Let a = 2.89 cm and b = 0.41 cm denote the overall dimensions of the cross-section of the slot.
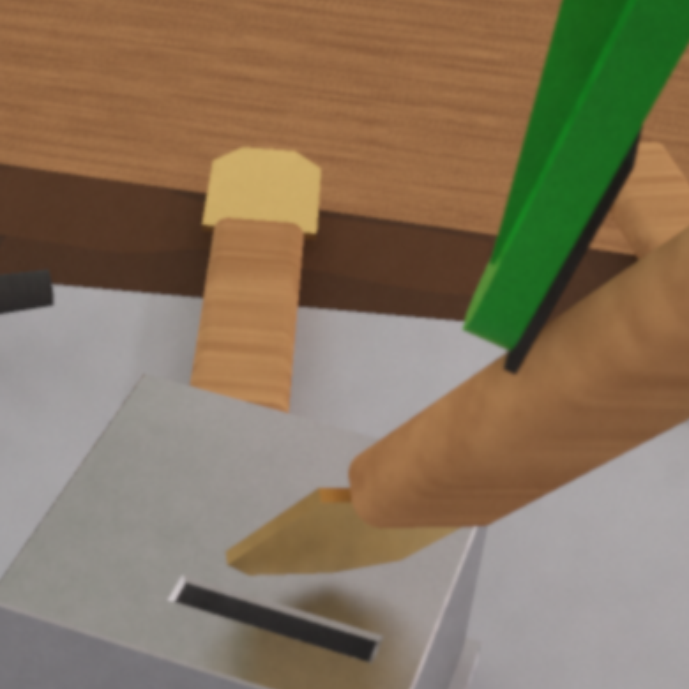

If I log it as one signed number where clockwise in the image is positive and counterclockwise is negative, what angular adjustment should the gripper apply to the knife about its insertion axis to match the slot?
35°

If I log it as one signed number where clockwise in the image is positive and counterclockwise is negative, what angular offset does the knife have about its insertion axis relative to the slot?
-35°

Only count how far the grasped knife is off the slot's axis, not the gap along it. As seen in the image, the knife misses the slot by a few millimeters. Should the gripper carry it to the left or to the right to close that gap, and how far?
To the left, 2 mm

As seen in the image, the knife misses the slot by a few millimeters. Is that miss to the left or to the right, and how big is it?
To the right, 2 mm

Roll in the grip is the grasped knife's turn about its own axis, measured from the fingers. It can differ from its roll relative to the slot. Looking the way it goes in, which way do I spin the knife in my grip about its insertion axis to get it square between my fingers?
Clockwise

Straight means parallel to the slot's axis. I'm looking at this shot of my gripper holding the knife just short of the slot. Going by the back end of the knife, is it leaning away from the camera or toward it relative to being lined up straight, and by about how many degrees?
Toward the camera, 25°

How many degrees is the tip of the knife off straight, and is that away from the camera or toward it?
25°, away from the camera

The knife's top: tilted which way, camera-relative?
Toward the camera.

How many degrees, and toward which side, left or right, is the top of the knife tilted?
24 degrees, right

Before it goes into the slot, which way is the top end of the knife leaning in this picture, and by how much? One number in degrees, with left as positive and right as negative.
-24°

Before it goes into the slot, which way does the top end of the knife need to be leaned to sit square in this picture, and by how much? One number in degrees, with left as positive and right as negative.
24°

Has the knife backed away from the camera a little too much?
Yes

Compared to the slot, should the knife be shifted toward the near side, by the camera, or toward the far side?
Toward the near side, 6 mm.
